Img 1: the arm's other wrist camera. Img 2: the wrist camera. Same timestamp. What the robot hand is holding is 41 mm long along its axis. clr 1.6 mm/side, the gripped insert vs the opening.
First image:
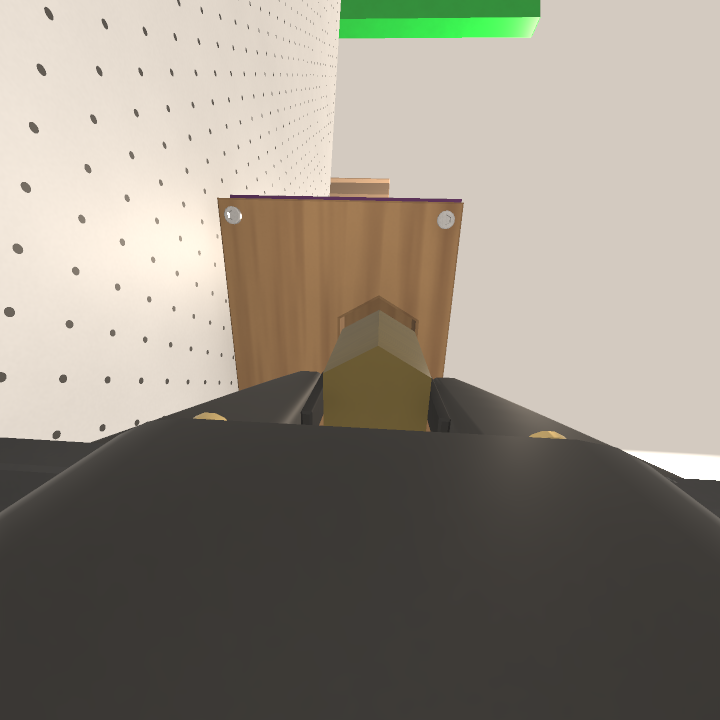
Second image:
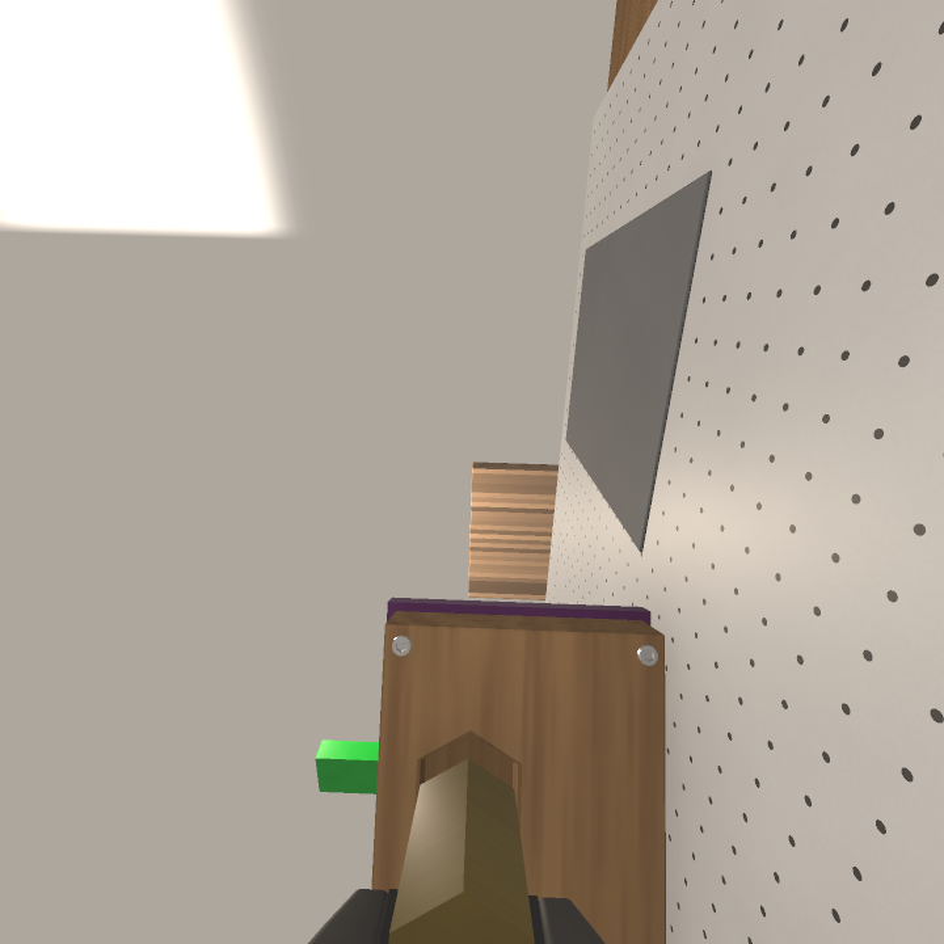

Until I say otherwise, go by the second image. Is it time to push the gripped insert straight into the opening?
Yes. It's lined up and straight, so push it straight in.

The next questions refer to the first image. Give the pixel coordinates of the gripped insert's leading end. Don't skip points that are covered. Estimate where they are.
(377, 350)

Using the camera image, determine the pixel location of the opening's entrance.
(376, 341)

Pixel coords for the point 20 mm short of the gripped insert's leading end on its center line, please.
(376, 371)

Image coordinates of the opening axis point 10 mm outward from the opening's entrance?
(376, 349)

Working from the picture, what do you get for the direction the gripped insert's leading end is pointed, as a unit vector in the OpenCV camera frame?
[0.06, -0.34, 0.94]

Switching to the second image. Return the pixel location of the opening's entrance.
(468, 794)

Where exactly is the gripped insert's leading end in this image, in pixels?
(466, 815)

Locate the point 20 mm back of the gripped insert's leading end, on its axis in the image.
(463, 879)

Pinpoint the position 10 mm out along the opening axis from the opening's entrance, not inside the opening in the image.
(467, 818)

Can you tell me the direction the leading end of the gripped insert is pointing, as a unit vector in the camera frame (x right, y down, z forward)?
[0.01, 0.09, 1.00]

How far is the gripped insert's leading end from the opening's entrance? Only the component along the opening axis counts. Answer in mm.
9.4 mm

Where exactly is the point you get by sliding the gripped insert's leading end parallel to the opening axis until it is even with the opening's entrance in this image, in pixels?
(467, 792)

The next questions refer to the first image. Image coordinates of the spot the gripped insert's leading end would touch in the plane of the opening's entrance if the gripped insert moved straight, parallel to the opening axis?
(377, 342)

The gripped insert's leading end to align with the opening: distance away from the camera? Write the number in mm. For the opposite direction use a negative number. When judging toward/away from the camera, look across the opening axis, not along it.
-0.4
